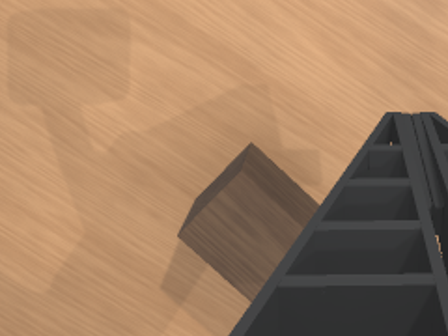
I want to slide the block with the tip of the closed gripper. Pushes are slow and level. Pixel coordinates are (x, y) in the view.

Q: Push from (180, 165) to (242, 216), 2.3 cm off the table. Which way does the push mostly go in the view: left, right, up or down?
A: right

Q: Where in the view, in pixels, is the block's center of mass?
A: (267, 232)

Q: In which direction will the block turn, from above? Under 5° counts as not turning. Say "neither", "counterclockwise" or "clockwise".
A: neither
